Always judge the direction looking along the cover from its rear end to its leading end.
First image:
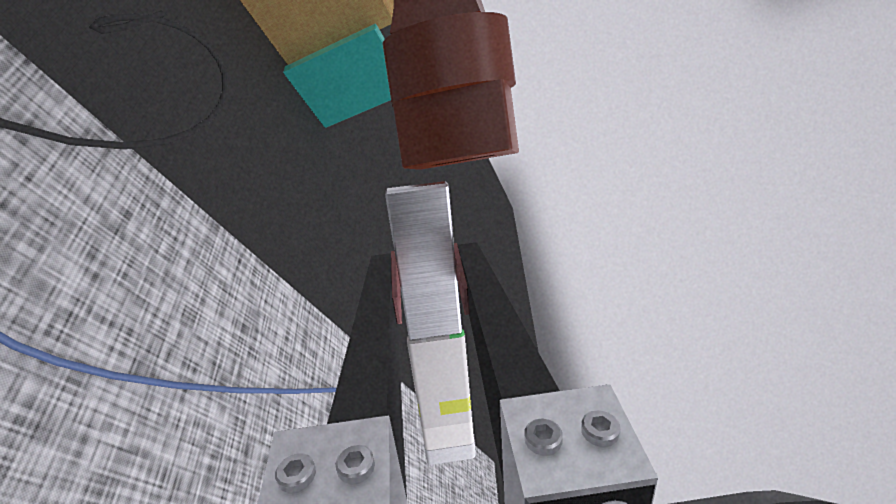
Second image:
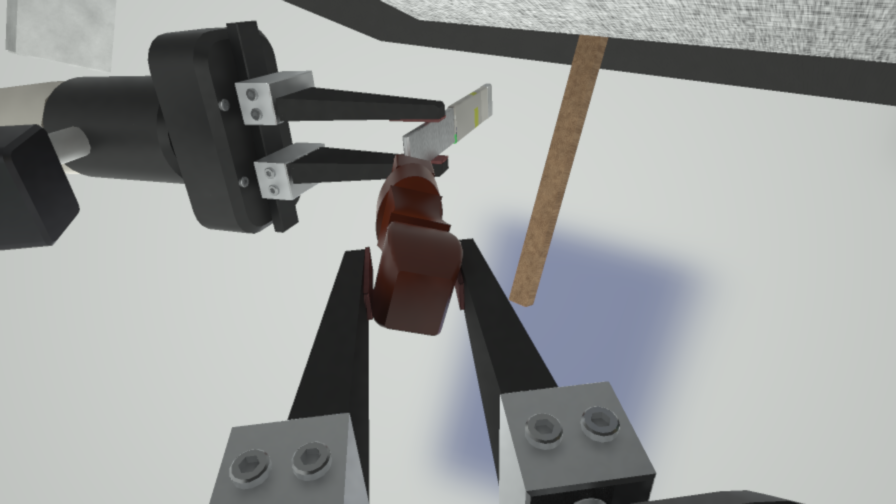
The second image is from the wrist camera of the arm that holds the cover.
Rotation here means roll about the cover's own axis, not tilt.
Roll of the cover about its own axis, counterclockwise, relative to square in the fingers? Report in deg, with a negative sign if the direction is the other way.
-18
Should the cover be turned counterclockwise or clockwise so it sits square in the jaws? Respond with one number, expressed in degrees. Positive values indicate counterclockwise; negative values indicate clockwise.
18
